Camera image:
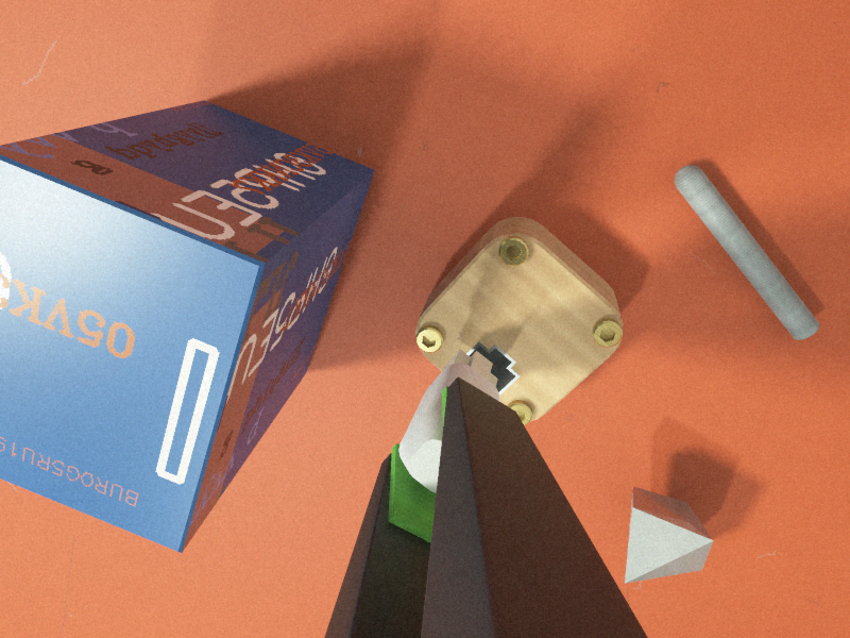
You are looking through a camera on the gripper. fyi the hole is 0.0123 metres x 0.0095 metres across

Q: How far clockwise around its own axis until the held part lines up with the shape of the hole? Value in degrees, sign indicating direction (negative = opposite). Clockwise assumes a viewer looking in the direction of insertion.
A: 4

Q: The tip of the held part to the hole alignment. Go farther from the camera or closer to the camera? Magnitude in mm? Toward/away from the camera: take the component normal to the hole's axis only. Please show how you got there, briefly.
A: Leading end at x=470, y=372, hole at x=488, y=370
Gap along the axis ≈ 7.5 mm
Pushed straight in, it lands at x=473, y=359
Its miss has a component of 7.7 px closer to the camera
Scale that way ≈ 3.58 px/mm
Offset = 7.7 / 3.58 = 2.2 mm
Answer: farther, 2.2 mm

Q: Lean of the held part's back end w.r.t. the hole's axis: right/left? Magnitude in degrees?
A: left, 3 degrees

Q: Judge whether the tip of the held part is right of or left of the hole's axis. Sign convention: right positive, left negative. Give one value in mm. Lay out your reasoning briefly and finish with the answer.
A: Leading end at x=470, y=372, hole at x=488, y=370
Gap along the axis ≈ 7.5 mm
Pushed straight in, it lands at x=473, y=359
Its miss has a component of 16.2 px left
Scale that way ≈ 4.0 px/mm
Offset = 16.2 / 4.0 = 4.0 mm
Answer: -4.0

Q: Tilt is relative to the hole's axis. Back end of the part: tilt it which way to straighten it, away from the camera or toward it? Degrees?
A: Away from the camera, 5°

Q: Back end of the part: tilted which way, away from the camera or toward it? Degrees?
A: Toward the camera, 5°
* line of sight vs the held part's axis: 23 degrees
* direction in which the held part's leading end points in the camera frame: [0.19, -0.30, 0.94]
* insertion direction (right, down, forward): [0.16, -0.38, 0.91]
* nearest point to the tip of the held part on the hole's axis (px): x=485, y=384
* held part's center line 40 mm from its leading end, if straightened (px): x=449, y=467
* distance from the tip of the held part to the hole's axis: 4.6 mm
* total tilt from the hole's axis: 5 degrees
